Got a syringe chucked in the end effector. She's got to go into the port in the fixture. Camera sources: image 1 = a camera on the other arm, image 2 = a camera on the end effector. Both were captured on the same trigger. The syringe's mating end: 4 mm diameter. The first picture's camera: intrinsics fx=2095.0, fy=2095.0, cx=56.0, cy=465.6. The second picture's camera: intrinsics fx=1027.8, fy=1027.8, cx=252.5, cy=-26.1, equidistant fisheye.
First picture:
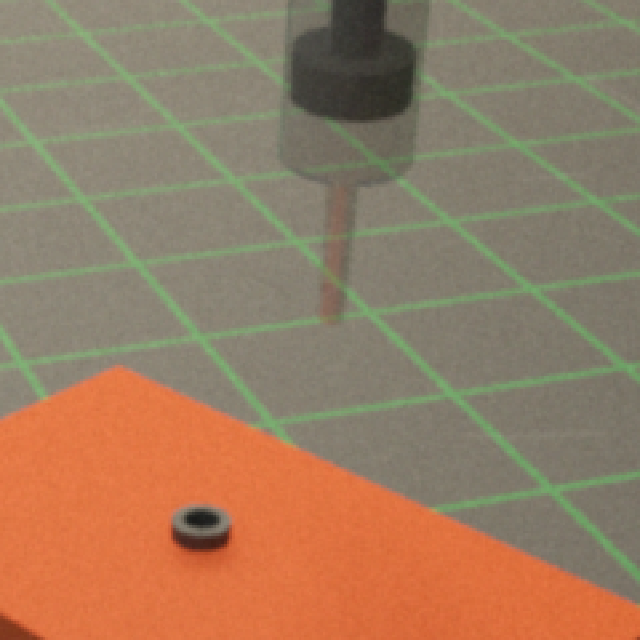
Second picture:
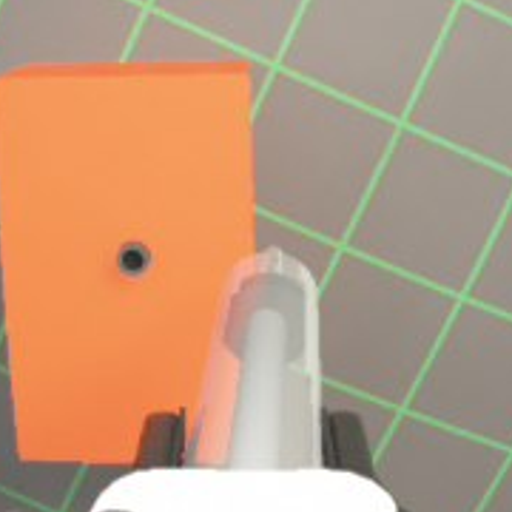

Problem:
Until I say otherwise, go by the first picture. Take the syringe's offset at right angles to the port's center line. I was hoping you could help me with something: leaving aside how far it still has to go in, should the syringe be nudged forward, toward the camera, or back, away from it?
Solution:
forward

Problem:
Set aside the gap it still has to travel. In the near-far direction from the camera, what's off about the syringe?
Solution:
It's too far from the camera.

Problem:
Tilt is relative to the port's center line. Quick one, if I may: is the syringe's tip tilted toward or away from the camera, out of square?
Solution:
Away

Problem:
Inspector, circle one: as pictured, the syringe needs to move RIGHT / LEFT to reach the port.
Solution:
Left

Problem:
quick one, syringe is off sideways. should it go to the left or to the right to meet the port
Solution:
to the left
